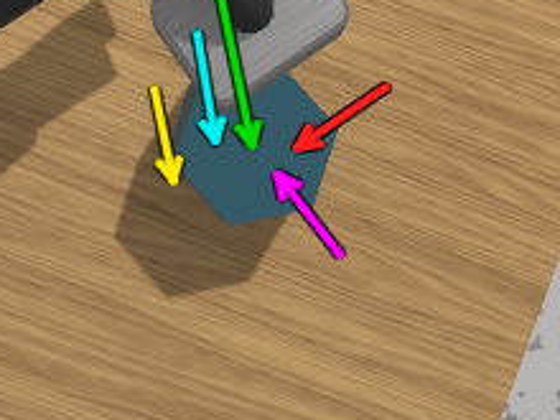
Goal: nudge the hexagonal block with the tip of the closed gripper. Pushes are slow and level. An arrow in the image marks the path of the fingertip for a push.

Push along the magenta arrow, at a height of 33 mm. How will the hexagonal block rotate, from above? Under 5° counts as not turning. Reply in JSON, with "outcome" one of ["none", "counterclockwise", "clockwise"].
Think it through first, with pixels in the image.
The push goes from (339, 254) to (278, 175).
In the image, it goes mostly up.
The center of mass is at (249, 143). Projected to the push's height, it's at (254, 144).
The push's line passes through the center of mass.
Pushing up, through the center of mass, slides it with almost no turn.
Answer: {"outcome": "none"}
